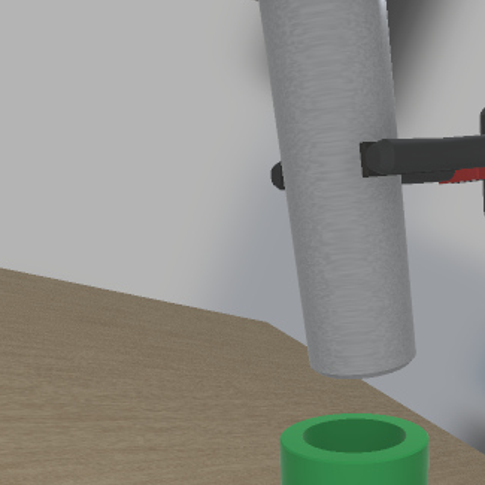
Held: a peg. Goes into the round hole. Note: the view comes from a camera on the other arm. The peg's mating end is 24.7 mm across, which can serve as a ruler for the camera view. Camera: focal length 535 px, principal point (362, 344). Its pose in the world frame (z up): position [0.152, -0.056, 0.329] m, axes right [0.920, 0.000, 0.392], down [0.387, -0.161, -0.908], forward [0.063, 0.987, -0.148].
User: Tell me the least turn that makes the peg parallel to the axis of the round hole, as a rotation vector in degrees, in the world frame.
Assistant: [-5, 6, -2]
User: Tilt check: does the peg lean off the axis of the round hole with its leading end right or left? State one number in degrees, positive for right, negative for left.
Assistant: 6
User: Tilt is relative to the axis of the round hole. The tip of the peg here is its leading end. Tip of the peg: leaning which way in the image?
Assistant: Right
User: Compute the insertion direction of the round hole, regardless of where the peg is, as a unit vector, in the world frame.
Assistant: [0.39, 0.00, -0.92]
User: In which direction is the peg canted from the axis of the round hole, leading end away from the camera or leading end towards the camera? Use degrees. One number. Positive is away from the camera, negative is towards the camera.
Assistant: 6
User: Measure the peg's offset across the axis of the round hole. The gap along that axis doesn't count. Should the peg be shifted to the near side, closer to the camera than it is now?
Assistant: No
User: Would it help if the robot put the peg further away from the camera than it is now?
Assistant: Yes
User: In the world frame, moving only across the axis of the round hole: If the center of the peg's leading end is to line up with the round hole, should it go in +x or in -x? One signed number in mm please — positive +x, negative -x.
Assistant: -2.1
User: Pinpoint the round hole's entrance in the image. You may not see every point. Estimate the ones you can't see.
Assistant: (354, 434)
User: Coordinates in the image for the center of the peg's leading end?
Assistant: (363, 363)
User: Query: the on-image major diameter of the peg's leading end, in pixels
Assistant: 93 px
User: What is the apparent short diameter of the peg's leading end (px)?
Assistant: 28 px
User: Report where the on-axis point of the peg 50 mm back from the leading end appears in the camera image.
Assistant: (337, 135)
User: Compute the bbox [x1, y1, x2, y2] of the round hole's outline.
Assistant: [302, 418, 406, 452]
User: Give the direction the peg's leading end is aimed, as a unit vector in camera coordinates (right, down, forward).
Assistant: [0.11, 0.96, 0.26]
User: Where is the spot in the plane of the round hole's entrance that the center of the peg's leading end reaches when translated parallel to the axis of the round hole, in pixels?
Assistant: (363, 437)
